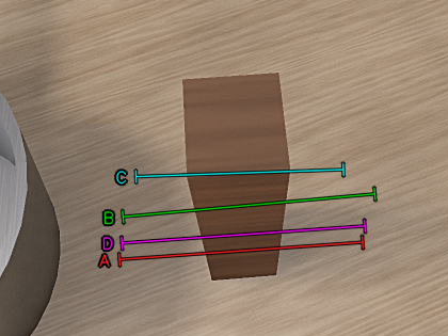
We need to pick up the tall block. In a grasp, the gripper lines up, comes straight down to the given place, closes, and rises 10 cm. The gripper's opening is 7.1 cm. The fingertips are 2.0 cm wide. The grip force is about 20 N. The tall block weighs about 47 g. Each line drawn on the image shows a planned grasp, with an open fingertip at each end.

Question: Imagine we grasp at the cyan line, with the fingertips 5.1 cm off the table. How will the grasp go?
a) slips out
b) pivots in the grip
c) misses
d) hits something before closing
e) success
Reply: e
